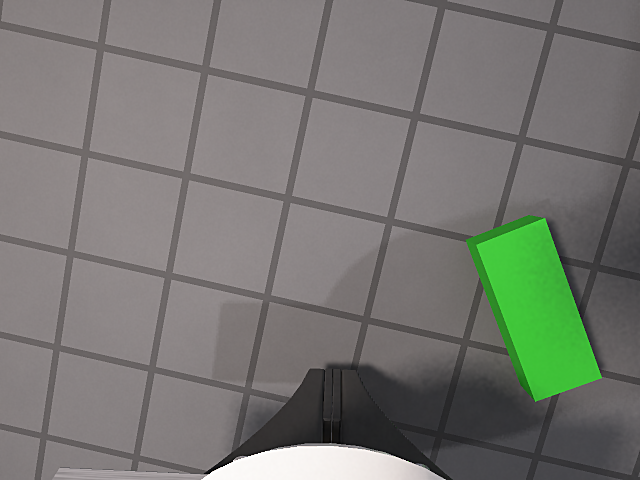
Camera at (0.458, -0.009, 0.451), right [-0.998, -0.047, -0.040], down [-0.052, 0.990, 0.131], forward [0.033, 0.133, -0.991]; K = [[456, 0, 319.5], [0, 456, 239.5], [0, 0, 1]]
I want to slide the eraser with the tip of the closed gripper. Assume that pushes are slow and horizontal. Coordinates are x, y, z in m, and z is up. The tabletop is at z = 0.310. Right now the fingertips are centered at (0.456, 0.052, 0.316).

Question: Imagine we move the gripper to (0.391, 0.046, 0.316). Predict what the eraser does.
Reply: It slides, and turns counterclockwise by about 30° (seen from above).

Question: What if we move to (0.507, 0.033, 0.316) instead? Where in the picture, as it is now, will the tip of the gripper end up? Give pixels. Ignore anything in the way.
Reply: (171, 309)

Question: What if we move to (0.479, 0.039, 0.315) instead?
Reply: (262, 333)

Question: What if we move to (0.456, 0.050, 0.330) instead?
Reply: (332, 393)

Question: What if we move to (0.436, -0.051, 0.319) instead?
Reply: (424, 29)

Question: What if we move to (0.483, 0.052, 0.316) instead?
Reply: (248, 374)

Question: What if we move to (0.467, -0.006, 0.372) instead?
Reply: (282, 193)

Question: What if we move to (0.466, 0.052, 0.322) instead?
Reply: (301, 386)
